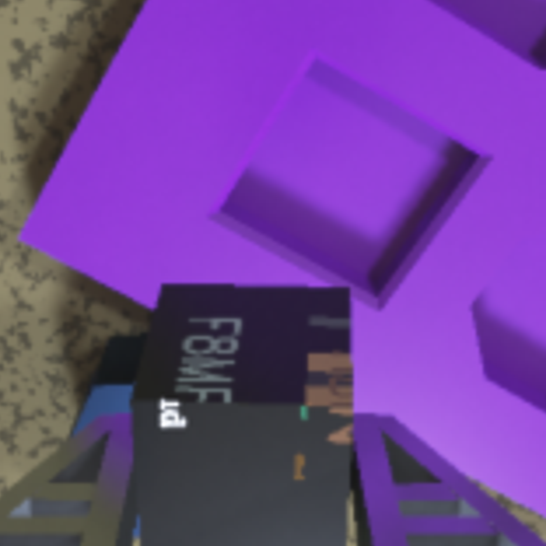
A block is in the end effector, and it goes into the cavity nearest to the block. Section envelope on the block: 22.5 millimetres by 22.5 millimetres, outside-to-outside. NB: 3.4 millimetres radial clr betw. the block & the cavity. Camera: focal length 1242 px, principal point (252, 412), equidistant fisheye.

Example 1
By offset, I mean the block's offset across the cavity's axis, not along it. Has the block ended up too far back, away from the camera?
Yes
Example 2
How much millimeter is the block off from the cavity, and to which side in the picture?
11.0 mm to the left
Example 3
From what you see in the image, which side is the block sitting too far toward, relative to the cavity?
The left
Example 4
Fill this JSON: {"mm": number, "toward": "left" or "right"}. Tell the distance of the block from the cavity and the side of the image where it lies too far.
{"mm": 11.0, "toward": "left"}
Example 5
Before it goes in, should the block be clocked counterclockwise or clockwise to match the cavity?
clockwise
